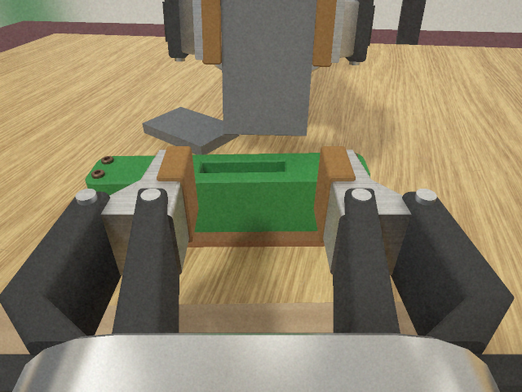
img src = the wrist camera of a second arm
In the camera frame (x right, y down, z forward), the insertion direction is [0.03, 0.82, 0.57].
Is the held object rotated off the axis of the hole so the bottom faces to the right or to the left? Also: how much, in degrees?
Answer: Left, 3°
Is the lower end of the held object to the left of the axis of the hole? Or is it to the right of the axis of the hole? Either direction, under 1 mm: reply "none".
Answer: Right
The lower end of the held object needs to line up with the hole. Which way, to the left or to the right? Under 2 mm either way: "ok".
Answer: Left
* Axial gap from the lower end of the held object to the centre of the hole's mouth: 12 mm
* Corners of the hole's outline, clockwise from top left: (202,161), (284,160), (285,171), (199,172)
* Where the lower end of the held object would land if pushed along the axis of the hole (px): (265,157)
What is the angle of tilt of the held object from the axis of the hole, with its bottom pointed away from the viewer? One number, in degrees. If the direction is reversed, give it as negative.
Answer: -9
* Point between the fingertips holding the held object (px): (267,30)
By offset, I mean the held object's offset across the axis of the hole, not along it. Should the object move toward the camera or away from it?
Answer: toward
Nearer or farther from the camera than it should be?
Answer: farther
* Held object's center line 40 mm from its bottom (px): (267,27)
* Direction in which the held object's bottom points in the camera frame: [-0.02, 0.90, 0.43]
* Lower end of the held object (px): (264,132)
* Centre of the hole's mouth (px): (242,166)
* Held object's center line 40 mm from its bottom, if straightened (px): (262,29)
